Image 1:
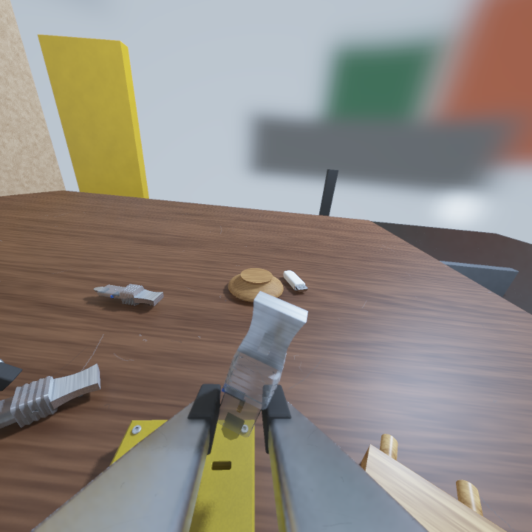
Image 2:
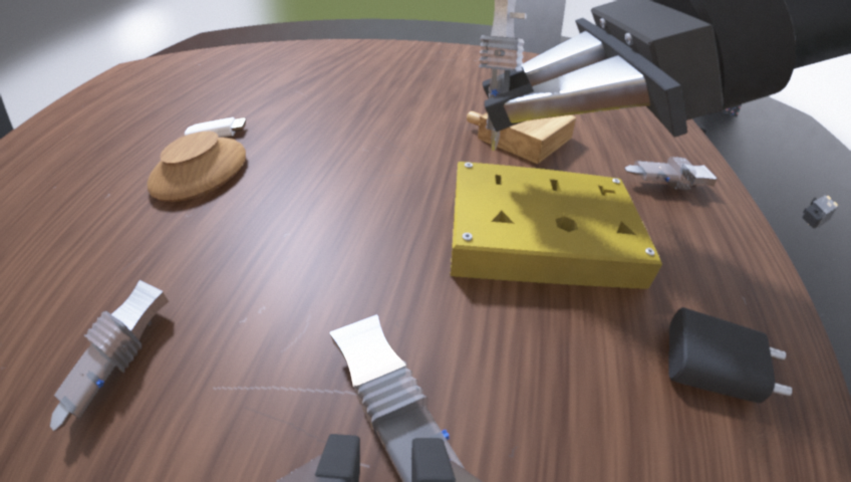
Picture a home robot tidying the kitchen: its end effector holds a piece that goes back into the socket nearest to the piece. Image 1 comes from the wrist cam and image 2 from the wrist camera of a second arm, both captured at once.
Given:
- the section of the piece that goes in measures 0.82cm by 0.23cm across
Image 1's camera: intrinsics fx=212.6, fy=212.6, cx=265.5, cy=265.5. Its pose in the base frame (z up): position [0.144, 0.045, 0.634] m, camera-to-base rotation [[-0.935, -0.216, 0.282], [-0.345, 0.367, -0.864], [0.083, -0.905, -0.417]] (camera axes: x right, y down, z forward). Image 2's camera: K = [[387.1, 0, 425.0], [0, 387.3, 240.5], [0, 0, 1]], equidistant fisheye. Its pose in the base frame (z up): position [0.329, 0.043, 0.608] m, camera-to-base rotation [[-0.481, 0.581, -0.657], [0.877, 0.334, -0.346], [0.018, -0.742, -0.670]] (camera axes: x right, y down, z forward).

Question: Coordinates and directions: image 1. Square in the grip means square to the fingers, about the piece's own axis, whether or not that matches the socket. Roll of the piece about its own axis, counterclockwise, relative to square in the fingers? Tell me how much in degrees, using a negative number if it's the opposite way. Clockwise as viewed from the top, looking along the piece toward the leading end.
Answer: -19
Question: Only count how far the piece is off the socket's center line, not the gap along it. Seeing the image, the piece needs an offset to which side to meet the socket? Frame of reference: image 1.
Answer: The left
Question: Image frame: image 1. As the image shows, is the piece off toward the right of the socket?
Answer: Yes
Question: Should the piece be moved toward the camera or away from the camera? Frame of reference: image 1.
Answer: toward the camera
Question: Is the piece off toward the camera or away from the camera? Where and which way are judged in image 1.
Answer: away from the camera
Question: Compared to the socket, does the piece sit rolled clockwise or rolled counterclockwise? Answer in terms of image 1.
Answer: Clockwise
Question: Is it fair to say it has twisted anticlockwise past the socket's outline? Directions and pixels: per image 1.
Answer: No
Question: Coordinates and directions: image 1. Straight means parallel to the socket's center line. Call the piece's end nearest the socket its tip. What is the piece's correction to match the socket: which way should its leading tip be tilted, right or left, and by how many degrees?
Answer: Right, 13 degrees
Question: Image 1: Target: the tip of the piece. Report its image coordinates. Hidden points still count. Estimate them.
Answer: [227, 437]
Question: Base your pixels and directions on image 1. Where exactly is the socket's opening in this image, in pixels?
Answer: [221, 465]
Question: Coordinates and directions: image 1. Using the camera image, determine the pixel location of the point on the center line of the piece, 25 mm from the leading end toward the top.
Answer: [241, 403]
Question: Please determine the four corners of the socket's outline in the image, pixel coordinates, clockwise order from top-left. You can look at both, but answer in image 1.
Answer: [212, 461], [231, 461], [231, 469], [211, 470]
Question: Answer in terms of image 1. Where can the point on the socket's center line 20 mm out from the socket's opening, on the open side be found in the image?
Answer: [221, 441]
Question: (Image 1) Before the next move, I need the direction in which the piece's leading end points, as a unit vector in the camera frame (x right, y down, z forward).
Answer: [-0.30, 0.87, 0.38]
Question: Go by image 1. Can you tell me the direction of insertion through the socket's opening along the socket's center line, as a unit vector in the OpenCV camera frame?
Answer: [-0.08, 0.90, 0.42]
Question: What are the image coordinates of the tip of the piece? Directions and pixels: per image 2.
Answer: [494, 149]
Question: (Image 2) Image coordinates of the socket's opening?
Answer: [498, 179]
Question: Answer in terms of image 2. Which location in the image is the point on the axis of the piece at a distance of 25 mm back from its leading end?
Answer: [498, 98]
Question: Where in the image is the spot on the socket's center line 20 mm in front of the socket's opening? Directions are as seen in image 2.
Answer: [503, 143]
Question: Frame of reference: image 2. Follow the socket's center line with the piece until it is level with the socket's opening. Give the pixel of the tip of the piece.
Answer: [490, 176]
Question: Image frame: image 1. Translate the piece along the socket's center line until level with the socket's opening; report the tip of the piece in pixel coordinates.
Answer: [227, 455]
